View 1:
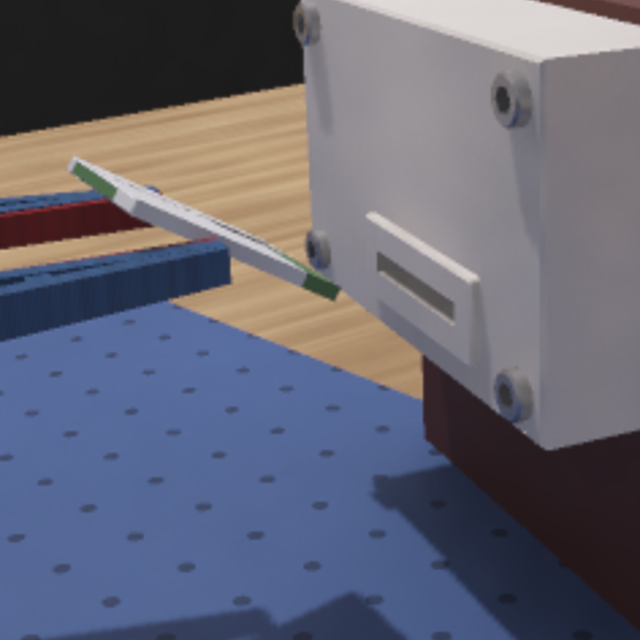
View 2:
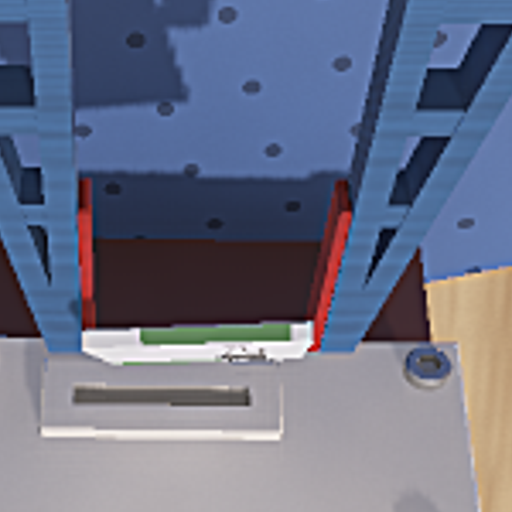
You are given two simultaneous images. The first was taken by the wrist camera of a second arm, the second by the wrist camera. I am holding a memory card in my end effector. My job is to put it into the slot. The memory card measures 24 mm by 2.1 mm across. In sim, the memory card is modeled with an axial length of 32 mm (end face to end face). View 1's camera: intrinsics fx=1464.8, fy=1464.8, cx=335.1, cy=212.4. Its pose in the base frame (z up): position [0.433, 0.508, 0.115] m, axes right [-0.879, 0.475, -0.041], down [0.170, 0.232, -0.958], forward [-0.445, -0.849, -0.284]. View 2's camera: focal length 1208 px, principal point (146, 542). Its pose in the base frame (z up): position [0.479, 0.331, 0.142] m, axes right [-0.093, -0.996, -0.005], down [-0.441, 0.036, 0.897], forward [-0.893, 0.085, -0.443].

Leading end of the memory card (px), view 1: (297, 269)
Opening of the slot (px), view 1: (413, 286)
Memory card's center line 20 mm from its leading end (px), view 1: (177, 217)
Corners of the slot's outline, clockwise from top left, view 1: (376, 250), (454, 302), (454, 326), (377, 271)
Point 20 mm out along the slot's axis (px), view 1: (277, 310)
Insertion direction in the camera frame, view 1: [0.93, -0.14, 0.35]
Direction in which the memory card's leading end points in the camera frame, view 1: [0.77, 0.36, 0.53]
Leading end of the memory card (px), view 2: (207, 353)
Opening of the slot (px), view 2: (161, 395)
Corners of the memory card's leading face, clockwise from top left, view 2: (115, 349), (300, 342), (300, 358), (116, 365)
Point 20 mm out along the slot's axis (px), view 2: (166, 308)
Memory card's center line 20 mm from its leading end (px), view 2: (201, 343)
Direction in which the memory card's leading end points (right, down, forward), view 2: [0.09, -0.10, 0.99]
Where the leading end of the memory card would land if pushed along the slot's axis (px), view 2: (201, 415)
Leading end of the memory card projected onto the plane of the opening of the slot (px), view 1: (396, 252)

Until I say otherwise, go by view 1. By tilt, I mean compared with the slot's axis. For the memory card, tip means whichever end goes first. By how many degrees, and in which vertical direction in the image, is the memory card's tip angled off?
27° down

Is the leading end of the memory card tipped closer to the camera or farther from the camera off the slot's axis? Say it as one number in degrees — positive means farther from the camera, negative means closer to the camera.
18

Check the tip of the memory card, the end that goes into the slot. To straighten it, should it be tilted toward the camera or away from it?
Toward the camera

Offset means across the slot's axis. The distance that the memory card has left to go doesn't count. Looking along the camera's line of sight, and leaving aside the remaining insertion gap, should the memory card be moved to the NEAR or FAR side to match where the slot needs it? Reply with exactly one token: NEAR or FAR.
NEAR

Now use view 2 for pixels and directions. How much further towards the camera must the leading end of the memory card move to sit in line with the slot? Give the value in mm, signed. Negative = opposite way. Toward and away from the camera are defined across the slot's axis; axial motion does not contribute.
-3

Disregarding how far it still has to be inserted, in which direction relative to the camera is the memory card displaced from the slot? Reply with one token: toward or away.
toward

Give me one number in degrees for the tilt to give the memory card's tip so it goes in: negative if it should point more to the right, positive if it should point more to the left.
+3°

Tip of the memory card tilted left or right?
Right
